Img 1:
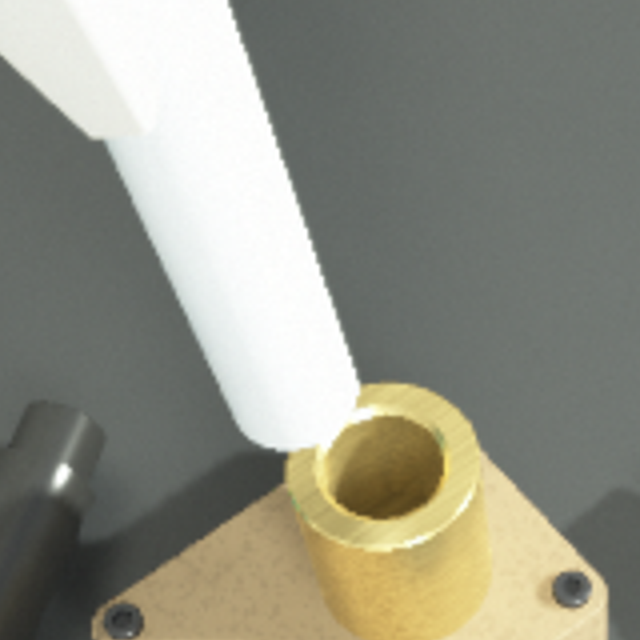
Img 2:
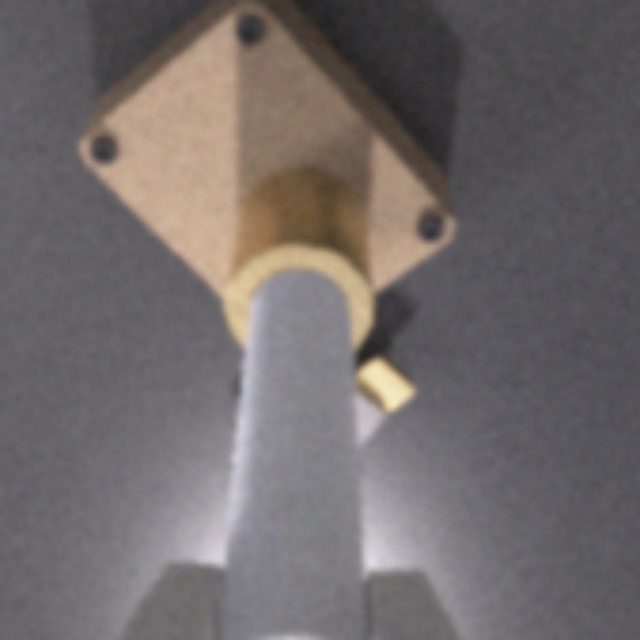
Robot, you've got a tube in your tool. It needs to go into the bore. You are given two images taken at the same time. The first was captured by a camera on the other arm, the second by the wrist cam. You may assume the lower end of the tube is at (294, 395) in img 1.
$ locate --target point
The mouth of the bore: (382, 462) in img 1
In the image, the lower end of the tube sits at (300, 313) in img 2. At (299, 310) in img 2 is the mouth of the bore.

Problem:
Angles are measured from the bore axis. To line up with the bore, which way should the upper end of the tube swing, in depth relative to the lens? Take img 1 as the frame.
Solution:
Toward the lens
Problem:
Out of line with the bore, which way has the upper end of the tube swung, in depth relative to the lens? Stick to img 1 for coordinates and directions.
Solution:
Away from the lens
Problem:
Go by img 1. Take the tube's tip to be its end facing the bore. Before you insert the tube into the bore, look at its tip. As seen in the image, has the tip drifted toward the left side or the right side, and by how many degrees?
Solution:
The right side, 4 degrees
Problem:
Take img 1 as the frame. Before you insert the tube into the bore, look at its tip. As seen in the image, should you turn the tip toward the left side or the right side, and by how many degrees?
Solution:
The left side, 4 degrees
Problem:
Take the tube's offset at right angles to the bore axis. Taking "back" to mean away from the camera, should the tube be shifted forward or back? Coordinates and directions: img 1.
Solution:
forward
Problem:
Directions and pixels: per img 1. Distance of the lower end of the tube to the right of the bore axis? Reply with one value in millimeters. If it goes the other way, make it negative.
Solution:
-10
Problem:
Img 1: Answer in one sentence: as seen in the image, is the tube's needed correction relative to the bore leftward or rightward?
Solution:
Its needed correction is rightward.
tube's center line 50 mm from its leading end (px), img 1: (200, 161)
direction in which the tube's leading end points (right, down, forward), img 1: [0.09, 0.44, 0.89]
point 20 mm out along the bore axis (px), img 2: (297, 369)
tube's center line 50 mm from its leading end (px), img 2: (296, 480)
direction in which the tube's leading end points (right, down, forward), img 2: [0.00, -0.35, 0.94]
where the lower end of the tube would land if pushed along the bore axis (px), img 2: (302, 264)
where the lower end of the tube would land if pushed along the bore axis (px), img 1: (312, 459)
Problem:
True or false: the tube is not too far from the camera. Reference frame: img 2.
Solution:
True
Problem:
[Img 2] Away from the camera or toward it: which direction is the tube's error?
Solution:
Toward the camera.
